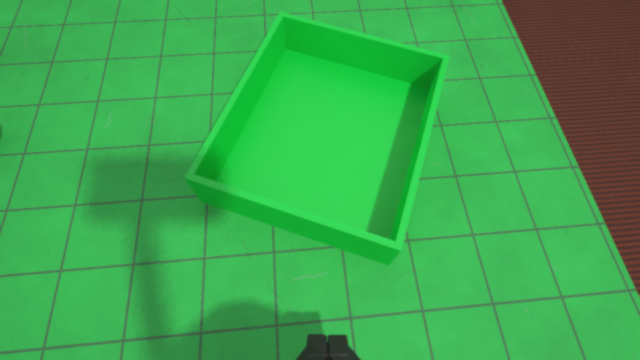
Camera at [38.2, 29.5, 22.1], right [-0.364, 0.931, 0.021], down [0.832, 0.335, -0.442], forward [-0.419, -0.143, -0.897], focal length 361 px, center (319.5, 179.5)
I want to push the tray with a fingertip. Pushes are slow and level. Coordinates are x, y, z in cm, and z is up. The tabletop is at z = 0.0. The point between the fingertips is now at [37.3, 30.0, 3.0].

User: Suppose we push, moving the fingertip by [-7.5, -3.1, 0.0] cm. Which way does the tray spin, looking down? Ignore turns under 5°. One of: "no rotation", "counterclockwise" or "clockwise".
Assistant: no rotation

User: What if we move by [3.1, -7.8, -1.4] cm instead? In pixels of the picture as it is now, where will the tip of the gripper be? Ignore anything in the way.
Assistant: [161, 347]

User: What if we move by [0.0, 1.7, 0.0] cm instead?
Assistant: [361, 359]
